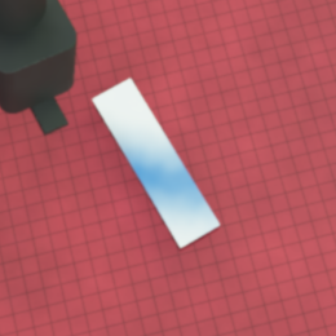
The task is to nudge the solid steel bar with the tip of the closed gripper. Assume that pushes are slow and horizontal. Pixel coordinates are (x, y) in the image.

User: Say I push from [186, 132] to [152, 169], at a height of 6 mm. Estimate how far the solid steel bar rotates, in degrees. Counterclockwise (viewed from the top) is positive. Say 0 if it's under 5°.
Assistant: 0
